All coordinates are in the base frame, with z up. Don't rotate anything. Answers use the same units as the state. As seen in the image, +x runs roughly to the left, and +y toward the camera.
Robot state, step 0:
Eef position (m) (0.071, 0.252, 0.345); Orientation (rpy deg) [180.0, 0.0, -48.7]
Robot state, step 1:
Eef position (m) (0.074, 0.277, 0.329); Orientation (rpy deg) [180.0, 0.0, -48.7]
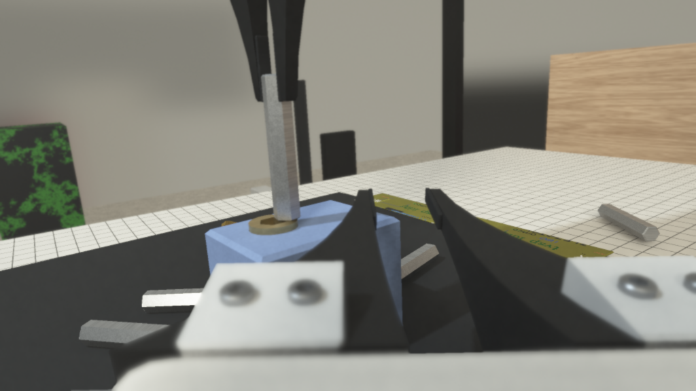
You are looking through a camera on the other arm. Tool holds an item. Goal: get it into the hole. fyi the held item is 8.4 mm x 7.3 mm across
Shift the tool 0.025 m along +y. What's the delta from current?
(0.000, 0.025, 0.000)

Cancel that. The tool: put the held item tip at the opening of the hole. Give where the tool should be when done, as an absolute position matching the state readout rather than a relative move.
(0.078, 0.278, 0.329)
